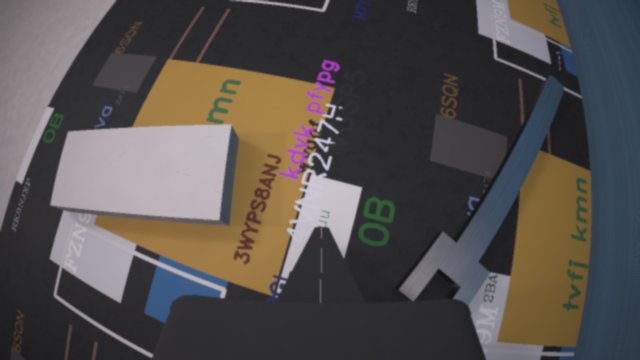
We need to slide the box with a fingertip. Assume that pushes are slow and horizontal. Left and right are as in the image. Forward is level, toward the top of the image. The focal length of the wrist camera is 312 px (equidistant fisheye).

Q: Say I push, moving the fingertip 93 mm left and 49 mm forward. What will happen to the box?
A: It slides, and turns counterclockwise by about 5° (seen from above).

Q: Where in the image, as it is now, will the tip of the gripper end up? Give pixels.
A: [179, 153]

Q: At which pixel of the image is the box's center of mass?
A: [134, 173]
